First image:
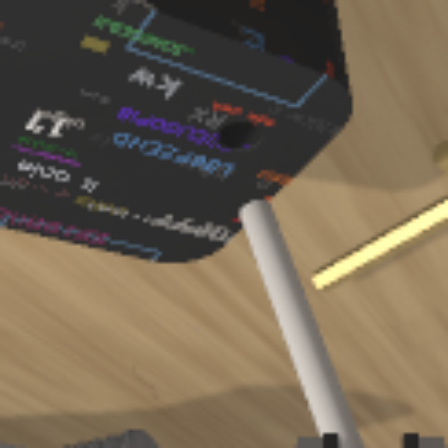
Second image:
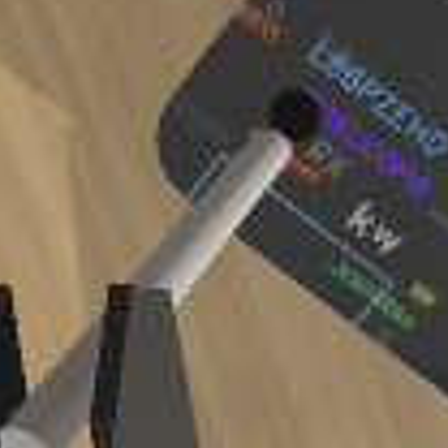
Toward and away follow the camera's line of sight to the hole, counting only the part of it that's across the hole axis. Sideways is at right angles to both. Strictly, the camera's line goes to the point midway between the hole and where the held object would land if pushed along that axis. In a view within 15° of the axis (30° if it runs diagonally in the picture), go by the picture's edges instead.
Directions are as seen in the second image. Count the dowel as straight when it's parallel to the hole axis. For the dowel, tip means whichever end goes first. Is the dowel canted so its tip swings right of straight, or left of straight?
Right
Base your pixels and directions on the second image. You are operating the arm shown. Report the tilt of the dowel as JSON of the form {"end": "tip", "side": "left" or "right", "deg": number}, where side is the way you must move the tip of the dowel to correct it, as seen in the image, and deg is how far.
{"end": "tip", "side": "left", "deg": 8}
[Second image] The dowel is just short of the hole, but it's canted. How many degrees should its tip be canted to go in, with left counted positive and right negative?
+8°
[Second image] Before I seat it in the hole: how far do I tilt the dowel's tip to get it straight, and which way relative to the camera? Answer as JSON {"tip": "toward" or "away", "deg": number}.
{"tip": "away", "deg": 10}
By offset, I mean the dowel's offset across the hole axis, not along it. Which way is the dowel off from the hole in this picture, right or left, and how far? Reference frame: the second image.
Left, 1 mm
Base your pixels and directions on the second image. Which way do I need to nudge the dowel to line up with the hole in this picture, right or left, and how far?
Right, 1 mm
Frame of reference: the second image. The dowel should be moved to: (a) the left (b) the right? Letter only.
b
